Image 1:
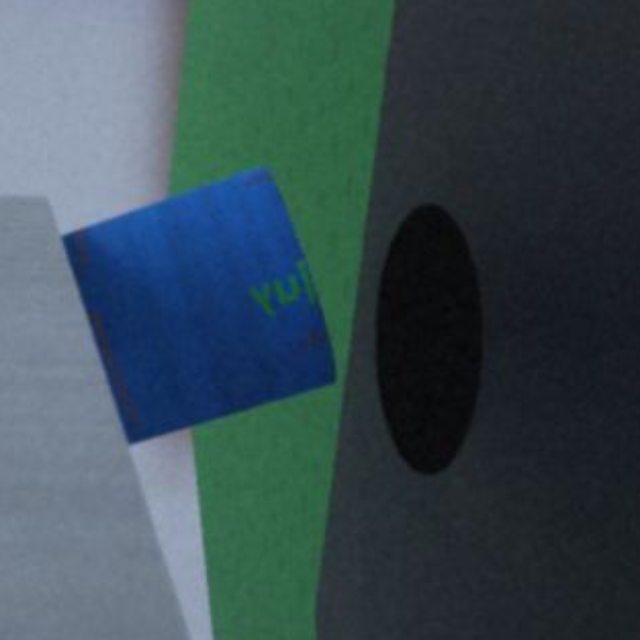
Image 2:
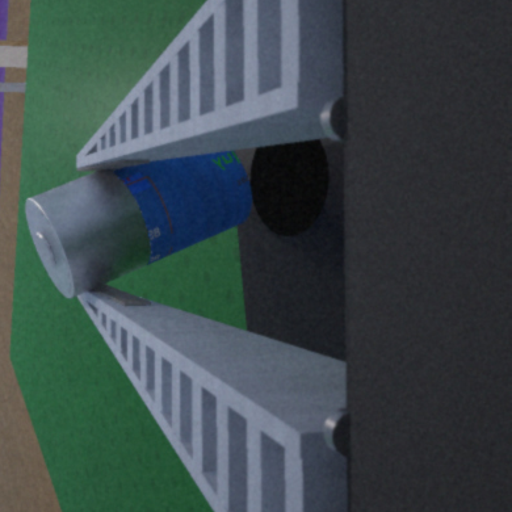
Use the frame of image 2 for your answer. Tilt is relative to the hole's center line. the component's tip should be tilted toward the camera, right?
yes
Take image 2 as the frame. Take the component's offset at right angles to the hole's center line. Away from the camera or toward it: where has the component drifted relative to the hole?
Away from it
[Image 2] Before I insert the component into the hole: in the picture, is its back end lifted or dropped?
Dropped
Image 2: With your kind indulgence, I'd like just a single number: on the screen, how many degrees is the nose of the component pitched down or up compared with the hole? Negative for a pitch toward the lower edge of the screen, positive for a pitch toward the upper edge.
+21°
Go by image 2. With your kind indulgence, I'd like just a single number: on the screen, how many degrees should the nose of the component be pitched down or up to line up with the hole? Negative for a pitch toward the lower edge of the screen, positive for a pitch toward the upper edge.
-21°
